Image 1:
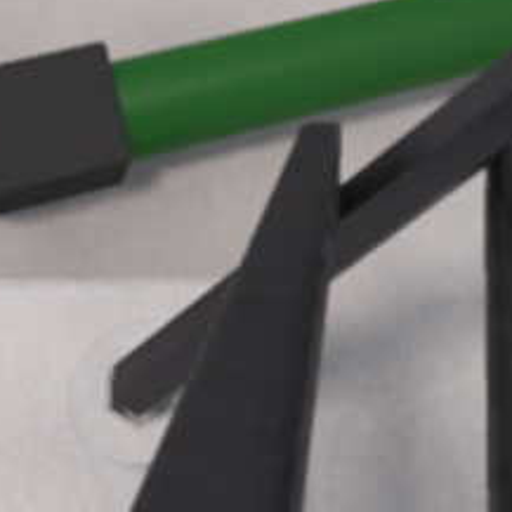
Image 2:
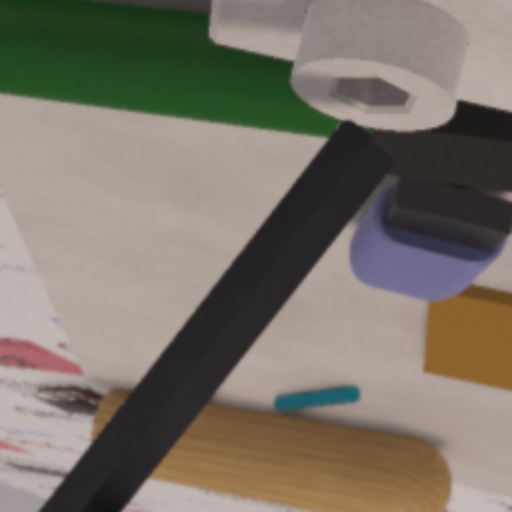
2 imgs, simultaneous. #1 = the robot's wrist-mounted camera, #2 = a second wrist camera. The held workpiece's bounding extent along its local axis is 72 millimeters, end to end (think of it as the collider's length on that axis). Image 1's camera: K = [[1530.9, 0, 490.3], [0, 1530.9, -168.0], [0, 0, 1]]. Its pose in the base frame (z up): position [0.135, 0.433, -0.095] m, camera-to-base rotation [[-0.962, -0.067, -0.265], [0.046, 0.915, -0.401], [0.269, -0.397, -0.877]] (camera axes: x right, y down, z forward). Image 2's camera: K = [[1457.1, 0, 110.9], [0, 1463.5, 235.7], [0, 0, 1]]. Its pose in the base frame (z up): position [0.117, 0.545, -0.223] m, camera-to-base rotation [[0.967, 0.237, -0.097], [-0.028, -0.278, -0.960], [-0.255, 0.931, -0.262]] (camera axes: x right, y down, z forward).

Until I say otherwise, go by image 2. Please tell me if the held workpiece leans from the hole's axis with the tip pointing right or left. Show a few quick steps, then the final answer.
Tip at (371, 137)
30 mm back along its center line: (168, 397)
If it were straight, that would be at (298, 460)
The difference has a component of 144.8 px left
At about 11.34 px/mm, that's 144.8 / 11.34 = 12.8 mm
Its rear end leans asin(12.8 / 30) = 25° that way, so its tip points right
Final answer: right
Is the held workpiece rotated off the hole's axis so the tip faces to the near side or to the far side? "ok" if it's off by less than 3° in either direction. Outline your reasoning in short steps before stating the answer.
If it were straight, the held workpiece would be seen about 69° from end-on
It's seen about 85° from end-on
Its rear end leans 85 - 69 = 16° to the far side, so its tip points to the near side
Final answer: near side
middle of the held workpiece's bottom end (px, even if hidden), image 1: (136, 386)
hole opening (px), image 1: (142, 389)
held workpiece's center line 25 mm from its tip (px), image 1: (262, 290)
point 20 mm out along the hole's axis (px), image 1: (156, 373)
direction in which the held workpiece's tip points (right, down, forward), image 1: [-0.62, 0.57, 0.54]
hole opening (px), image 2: (371, 96)
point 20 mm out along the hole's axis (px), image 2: (324, 303)
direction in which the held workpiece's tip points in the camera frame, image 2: [0.61, -0.79, -0.08]
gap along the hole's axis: 3.9 mm
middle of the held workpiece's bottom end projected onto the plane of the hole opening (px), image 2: (380, 98)
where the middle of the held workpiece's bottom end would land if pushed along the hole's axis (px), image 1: (134, 389)
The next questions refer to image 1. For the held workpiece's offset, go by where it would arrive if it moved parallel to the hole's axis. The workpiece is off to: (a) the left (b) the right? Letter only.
a
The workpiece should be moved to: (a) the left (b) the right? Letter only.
b
